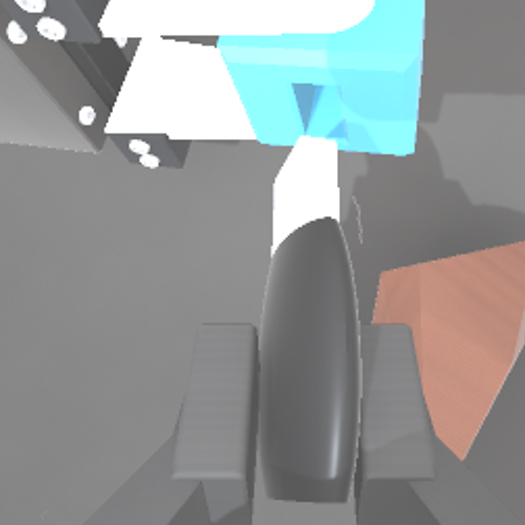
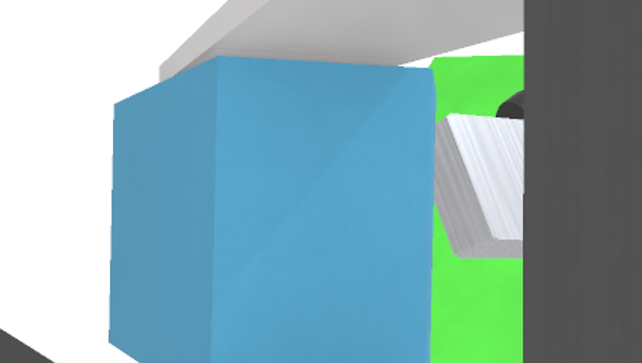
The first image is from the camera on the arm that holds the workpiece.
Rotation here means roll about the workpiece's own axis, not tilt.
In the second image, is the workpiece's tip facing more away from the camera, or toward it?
toward

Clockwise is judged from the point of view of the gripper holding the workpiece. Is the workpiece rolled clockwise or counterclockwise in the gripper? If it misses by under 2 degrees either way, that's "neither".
clockwise

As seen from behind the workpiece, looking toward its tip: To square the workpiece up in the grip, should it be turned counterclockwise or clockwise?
counterclockwise

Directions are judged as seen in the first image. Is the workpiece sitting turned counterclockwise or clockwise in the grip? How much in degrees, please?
clockwise, 17 degrees
